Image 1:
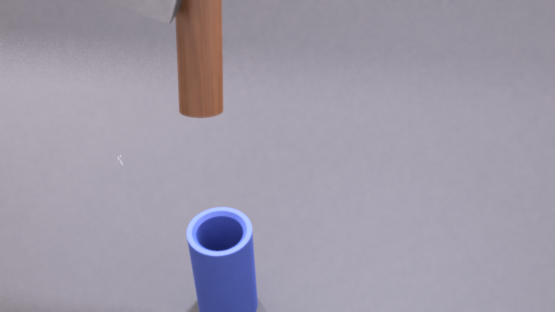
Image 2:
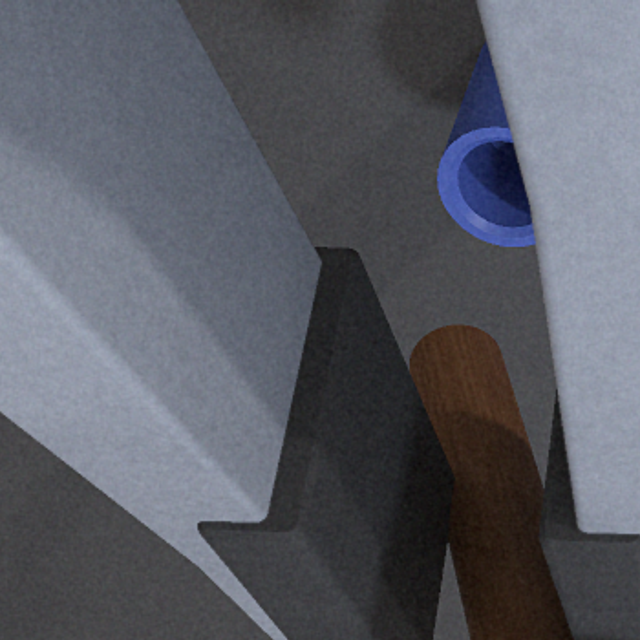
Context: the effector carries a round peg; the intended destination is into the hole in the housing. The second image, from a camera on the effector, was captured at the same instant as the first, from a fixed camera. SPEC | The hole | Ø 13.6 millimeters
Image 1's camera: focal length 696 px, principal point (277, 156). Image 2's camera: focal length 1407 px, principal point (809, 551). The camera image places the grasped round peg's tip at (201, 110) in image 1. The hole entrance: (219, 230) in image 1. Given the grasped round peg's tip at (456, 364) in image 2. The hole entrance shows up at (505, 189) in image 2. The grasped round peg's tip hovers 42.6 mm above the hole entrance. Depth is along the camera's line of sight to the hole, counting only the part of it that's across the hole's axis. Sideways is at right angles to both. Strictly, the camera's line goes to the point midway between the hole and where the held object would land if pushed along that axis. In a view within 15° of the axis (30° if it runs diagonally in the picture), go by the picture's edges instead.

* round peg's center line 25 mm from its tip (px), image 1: (198, 8)
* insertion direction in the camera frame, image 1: [0.03, 0.75, 0.66]
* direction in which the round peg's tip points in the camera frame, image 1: [-0.02, 0.92, 0.39]
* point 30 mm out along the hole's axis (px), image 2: (469, 311)
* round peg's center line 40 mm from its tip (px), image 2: (516, 587)
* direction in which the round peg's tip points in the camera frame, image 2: [-0.32, -0.64, 0.70]
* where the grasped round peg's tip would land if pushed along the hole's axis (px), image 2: (509, 181)
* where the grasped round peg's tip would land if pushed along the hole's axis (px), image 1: (216, 228)
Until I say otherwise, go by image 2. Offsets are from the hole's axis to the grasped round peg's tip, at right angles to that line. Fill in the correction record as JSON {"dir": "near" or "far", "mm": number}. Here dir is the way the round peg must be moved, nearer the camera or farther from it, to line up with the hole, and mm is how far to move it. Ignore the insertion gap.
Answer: {"dir": "far", "mm": 1}
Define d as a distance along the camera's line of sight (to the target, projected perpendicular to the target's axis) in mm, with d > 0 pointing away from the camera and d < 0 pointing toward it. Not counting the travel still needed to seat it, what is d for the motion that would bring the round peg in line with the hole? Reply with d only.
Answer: 1
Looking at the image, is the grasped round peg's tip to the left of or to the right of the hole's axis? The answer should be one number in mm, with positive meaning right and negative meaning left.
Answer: 0
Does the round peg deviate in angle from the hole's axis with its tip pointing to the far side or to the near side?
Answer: far side
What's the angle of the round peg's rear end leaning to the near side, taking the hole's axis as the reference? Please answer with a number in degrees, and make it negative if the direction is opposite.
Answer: 8.4
